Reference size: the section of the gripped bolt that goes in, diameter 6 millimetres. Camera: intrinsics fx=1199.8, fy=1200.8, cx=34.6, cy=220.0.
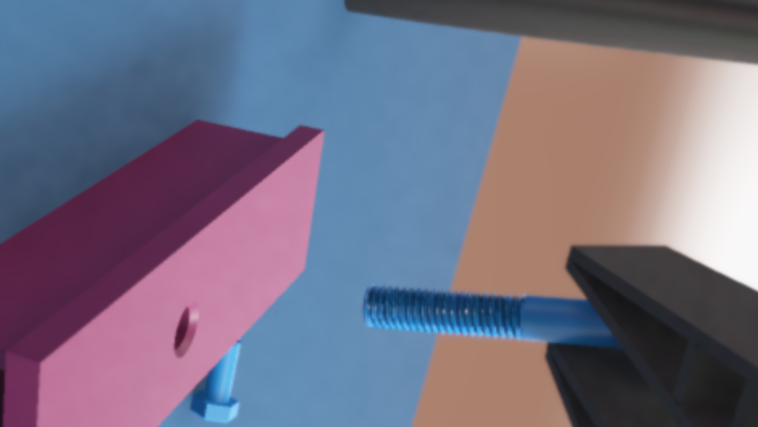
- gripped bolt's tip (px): (369, 305)
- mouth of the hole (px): (186, 329)
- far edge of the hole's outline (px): (193, 331)
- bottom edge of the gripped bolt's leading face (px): (367, 326)
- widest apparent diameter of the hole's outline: 45 px
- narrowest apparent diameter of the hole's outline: 15 px
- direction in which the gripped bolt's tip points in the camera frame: [-0.84, -0.04, 0.55]
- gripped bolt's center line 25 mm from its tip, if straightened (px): (560, 357)
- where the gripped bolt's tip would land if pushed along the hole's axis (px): (192, 258)

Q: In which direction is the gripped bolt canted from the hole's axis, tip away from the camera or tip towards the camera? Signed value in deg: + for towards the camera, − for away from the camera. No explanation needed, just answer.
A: -7.2

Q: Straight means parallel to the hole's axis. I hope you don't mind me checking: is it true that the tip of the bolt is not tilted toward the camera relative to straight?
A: Yes

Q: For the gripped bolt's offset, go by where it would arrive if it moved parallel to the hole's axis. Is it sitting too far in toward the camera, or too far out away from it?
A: Too far in toward the camera

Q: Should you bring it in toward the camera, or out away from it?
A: Out away from it
